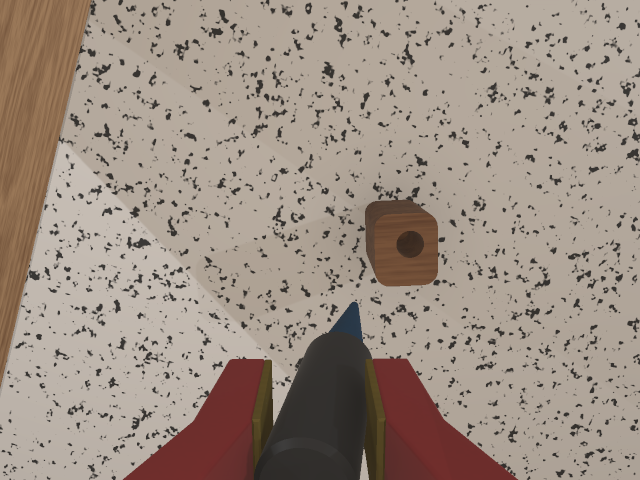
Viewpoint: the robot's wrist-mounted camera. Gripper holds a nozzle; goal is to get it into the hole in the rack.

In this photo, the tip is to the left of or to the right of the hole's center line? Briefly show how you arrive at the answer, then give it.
Tip at [354, 305], hole at [410, 244]
Gap along the axis ≈ 86.5 mm
Pushed straight in, it lands at [341, 245]
Its miss has a component of 68.7 px to the left
Scale that way ≈ 2.26 px/mm
Offset = 68.7 / 2.26 = 30.4 mm
Answer: Left
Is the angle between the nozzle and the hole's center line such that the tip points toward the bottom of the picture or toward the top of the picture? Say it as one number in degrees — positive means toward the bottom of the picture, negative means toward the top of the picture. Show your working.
Tip at [354, 305]
50 mm back along its center line: [332, 384]
If it were straight, that would be at [371, 383]
The difference has a component of 1.5 px toward the bottom of the picture
At about 4.69 px/mm, that's 1.5 / 4.69 = 0.3 mm
Its tail end leans asin(0.3 / 50) = 0° that way
Answer: 0
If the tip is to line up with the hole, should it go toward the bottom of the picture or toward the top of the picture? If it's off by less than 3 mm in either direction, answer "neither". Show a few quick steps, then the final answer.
Tip at [354, 305], hole at [410, 244]
Gap along the axis ≈ 86.5 mm
Pushed straight in, it lands at [341, 245]
Its miss has a component of 0.6 px toward the bottom of the picture
Scale that way ≈ 2.22 px/mm
Offset = 0.6 / 2.22 = 0.3 mm
Answer: neither
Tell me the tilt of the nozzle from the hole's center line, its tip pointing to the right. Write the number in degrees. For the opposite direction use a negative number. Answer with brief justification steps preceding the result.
Tip at [354, 305]
50 mm back along its center line: [332, 384]
If it were straight, that would be at [371, 383]
The difference has a component of 37.9 px to the left
At about 5.04 px/mm, that's 37.9 / 5.04 = 7.5 mm
Its tail end leans asin(7.5 / 50) = 9° that way, so its tip points to the right
Answer: 9
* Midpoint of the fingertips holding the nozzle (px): [318, 403]
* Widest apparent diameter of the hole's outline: 28 px
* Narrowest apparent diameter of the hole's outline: 27 px
